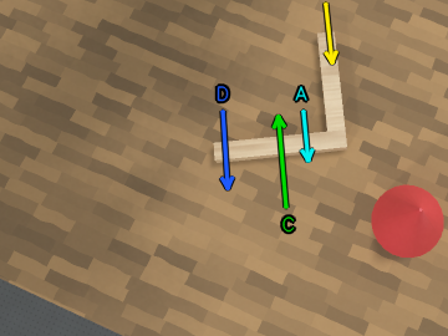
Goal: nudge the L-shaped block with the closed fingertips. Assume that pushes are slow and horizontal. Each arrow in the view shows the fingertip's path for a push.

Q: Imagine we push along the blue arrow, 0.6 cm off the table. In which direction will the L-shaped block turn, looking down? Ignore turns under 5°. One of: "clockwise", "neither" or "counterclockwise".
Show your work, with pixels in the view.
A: The push goes from (222, 111) to (227, 188).
In the view, it goes mostly down.
The center of mass is at (303, 117).
The push's line passes left of the center of mass.
Pushing down, left of the center of mass, turns it counterclockwise.
Answer: counterclockwise
